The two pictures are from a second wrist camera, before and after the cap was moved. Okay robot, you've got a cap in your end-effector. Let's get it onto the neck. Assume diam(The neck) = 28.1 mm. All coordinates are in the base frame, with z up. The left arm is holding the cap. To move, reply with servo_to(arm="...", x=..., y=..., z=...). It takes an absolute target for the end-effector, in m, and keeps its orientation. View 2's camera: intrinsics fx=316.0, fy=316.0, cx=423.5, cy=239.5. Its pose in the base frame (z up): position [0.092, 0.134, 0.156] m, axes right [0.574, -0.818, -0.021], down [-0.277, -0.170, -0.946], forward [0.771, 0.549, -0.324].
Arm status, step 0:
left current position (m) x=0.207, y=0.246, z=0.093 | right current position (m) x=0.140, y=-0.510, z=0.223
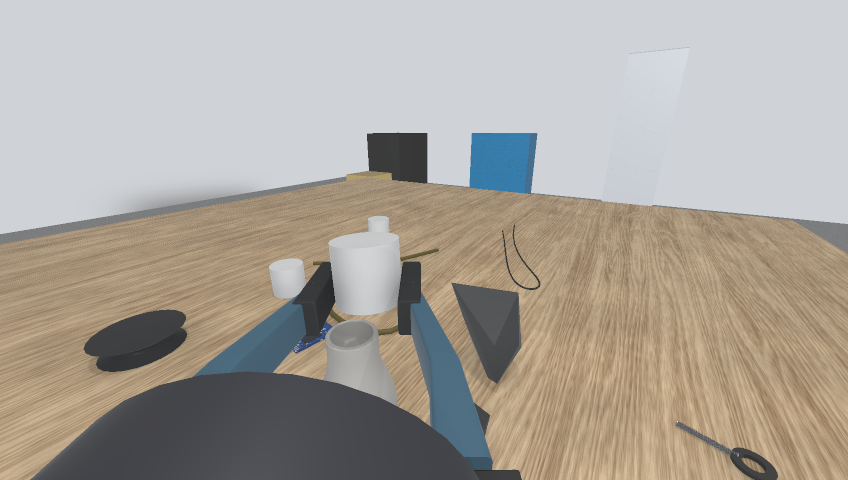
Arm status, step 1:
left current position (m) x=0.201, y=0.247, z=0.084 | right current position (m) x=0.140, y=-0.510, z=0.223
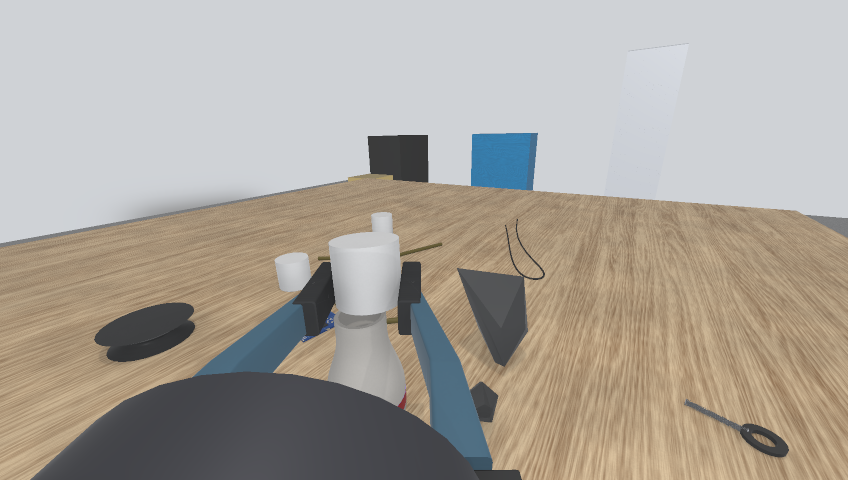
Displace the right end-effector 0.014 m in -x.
servo_to(arm="right", x=0.126, y=-0.510, z=0.223)
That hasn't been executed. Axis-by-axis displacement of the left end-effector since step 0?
x=-0.006, y=0.001, z=-0.009
